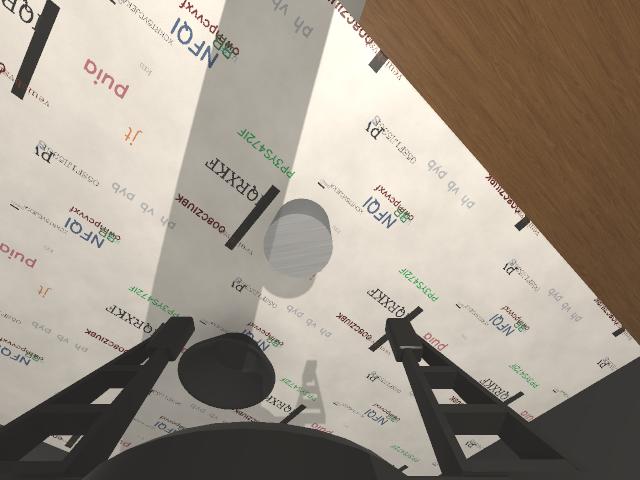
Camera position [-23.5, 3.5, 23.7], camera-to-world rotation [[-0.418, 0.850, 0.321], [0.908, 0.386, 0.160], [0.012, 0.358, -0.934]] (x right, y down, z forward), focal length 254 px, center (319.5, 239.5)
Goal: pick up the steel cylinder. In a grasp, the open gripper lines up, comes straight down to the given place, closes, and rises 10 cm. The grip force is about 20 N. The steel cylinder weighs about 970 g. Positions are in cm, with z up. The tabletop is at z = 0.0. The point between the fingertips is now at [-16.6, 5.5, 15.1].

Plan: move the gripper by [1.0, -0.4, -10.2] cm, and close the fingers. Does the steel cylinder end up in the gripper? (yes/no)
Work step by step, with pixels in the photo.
Open fingertips: [244, 246] and [343, 247]
Their height above the table: 4.9 cm
Way in: clear.
The fingers overlap it by 0.6 cm from their tips.
Width at the pads: 5.3 cm
Once gripped, the pads press on it head-on.
Weight: about 970 g
Center of mass: [300, 235], 0.3 cm horizontally from the middle of where it's gripped
The pads can hold that.
Answer: yes

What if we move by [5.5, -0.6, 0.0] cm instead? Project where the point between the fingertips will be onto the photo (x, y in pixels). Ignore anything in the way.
[235, 405]
